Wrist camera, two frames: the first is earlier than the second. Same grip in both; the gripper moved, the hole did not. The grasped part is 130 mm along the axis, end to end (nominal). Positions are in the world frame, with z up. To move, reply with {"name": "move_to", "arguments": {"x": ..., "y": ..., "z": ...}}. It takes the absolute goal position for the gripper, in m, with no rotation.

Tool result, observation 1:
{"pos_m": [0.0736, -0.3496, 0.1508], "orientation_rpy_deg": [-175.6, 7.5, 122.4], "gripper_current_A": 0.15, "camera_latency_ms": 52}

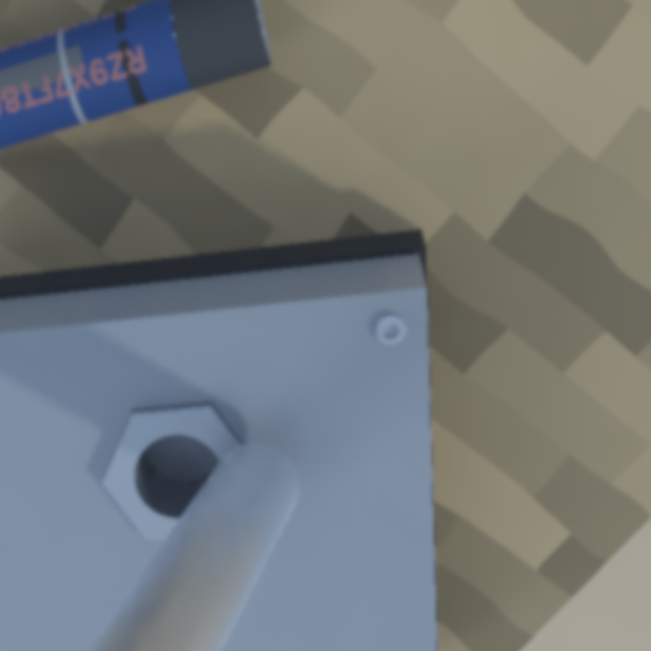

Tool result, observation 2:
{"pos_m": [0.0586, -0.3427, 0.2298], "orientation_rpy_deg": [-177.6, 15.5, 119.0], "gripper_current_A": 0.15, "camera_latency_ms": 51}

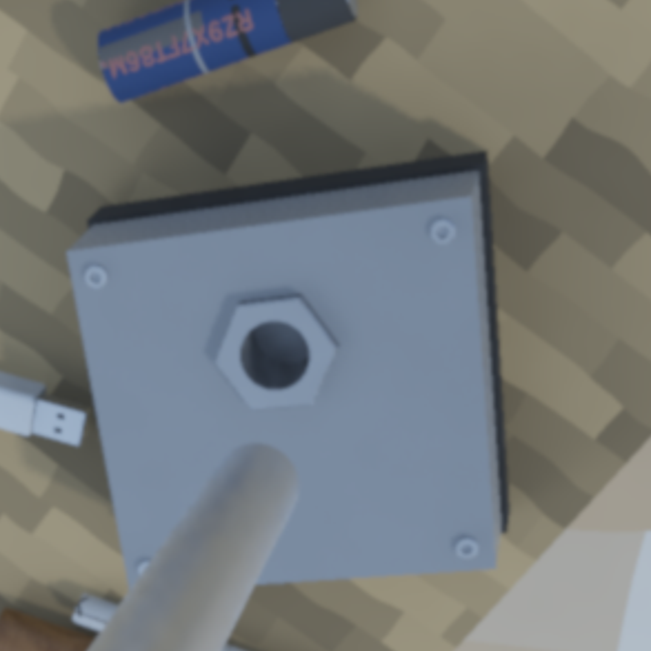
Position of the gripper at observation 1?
[0.0736, -0.3496, 0.1508]

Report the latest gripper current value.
0.15 A

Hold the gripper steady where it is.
{"name": "move_to", "arguments": {"x": 0.0586, "y": -0.3427, "z": 0.2298}}
